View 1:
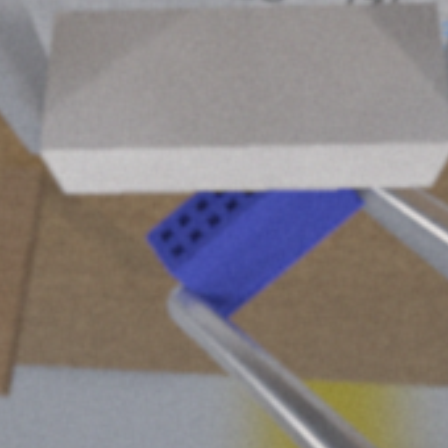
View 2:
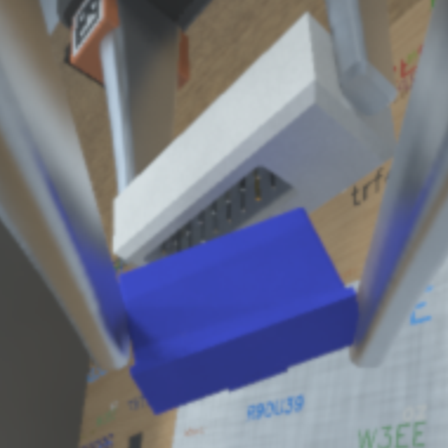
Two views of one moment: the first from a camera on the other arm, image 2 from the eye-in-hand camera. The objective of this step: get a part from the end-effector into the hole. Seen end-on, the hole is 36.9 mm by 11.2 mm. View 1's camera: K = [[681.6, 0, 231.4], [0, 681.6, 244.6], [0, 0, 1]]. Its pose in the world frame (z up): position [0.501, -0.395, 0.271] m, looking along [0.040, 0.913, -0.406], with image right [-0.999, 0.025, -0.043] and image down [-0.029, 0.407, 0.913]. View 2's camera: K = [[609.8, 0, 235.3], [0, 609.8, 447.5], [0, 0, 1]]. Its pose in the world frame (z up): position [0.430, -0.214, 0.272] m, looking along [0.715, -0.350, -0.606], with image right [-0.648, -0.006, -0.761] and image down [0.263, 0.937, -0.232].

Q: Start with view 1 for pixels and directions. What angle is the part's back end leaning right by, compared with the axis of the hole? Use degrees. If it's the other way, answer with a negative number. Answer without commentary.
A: +19.9
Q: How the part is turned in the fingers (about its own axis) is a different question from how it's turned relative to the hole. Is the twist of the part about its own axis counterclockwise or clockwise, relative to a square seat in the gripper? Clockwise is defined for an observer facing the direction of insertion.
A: counterclockwise
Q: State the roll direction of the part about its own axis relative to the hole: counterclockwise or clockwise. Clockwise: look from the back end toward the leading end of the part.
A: clockwise
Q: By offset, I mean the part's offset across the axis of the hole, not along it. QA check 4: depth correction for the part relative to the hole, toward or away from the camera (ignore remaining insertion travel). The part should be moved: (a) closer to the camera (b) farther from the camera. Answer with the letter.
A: b
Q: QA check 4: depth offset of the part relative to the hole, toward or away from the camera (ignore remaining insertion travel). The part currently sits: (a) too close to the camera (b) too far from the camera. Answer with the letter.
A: a
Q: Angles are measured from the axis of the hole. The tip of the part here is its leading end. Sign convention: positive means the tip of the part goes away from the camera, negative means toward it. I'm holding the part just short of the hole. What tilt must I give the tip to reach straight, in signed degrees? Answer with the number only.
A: -6.1
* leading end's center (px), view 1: (234, 190)
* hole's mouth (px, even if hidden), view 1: (207, 138)
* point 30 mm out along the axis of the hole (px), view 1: (216, 209)
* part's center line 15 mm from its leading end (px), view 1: (262, 223)
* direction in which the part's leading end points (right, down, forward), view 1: [-0.37, -0.38, -0.85]
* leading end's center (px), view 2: (216, 262)
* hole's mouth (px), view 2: (215, 228)
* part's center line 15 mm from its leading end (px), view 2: (235, 315)
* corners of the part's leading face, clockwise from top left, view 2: (116, 274), (303, 204), (312, 251), (138, 315)
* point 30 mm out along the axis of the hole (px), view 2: (221, 361)
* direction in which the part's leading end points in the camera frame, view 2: [-0.23, -0.79, 0.57]
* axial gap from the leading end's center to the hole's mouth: 12.1 mm
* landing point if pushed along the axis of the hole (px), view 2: (214, 209)
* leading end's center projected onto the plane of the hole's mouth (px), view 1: (232, 159)
